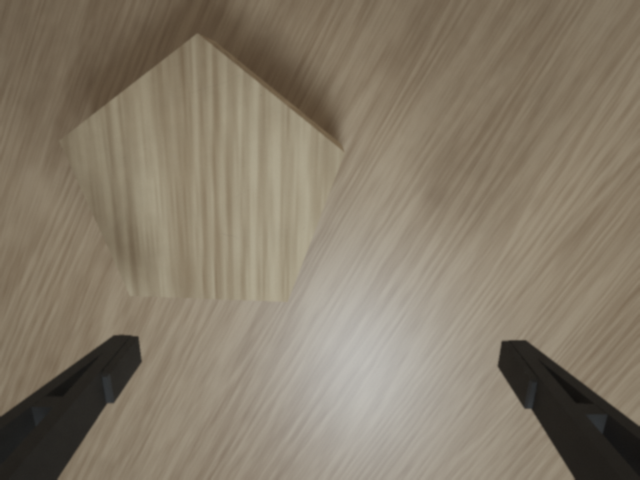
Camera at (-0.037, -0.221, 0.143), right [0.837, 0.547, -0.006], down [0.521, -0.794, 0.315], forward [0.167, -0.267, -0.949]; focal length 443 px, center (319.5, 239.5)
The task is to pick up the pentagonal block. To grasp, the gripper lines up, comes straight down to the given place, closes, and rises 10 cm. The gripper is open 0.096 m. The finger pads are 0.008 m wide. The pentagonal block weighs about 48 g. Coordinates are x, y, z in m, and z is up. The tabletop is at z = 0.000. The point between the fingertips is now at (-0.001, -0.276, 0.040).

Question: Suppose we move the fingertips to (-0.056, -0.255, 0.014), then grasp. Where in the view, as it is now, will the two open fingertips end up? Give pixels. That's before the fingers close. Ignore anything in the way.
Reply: (37, 155) and (368, 159)

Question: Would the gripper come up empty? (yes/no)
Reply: no

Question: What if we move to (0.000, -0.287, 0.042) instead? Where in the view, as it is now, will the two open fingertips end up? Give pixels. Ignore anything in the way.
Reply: (125, 383) and (479, 388)

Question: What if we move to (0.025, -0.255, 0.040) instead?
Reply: (265, 338) and (627, 342)

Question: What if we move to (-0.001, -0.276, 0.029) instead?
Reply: (155, 328) and (485, 332)
